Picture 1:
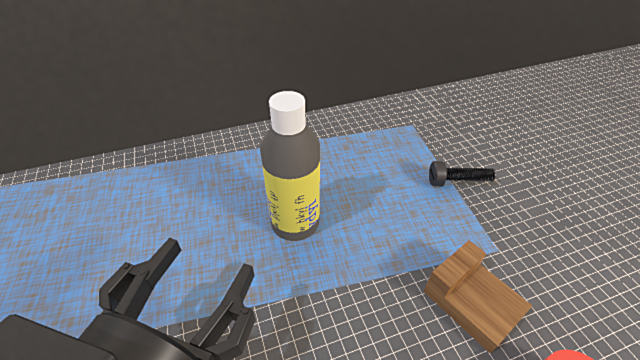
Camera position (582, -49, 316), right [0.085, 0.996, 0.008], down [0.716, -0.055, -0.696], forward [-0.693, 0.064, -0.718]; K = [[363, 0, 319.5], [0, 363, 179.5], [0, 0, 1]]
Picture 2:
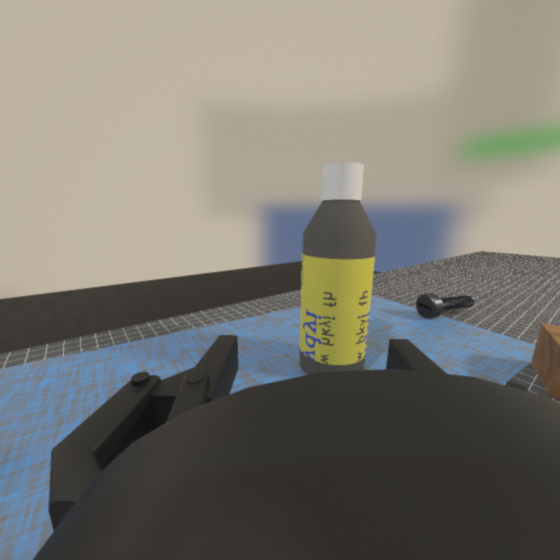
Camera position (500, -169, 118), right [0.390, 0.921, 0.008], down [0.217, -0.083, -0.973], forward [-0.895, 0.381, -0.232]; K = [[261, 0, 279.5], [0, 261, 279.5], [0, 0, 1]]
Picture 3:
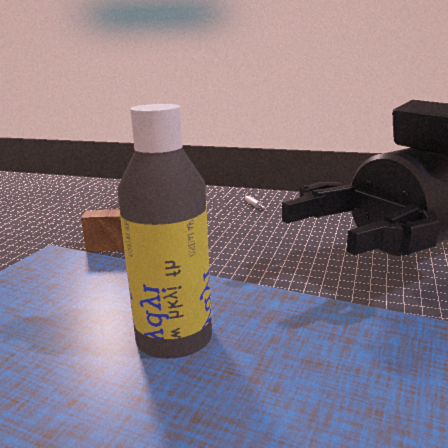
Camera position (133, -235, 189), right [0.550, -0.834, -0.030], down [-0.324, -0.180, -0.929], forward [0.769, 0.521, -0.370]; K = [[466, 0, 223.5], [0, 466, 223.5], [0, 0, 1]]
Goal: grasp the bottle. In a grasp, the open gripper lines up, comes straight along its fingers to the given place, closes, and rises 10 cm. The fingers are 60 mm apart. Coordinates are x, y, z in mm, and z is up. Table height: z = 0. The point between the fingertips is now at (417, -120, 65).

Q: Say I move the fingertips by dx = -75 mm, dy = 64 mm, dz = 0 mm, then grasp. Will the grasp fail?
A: No.

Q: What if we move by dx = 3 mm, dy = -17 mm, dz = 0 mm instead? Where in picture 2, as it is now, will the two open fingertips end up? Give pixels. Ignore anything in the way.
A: (195, 365) and (358, 369)

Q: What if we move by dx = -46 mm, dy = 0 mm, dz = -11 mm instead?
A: (219, 333) and (324, 335)

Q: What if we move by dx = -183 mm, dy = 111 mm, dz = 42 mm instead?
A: (292, 227) and (344, 228)

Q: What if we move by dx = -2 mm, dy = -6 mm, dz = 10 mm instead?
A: (220, 330) and (374, 334)
